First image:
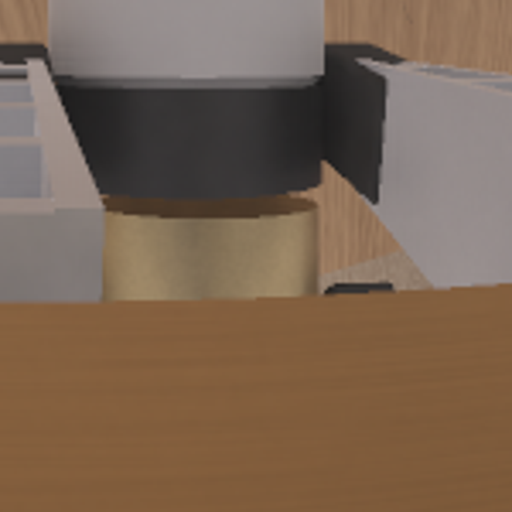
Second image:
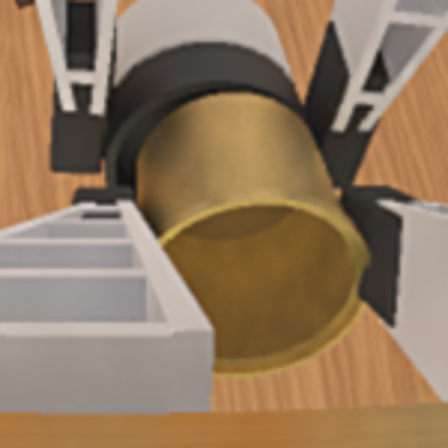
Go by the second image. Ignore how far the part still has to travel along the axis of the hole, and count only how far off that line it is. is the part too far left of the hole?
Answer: no
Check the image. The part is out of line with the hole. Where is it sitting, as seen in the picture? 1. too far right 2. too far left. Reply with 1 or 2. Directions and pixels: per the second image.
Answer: 1
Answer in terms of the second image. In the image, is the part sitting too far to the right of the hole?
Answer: Yes
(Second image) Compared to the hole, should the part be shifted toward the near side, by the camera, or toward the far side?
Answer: Toward the far side, 2 mm.
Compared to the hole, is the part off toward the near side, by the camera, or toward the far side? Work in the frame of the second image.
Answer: Toward the near side, 2 mm.
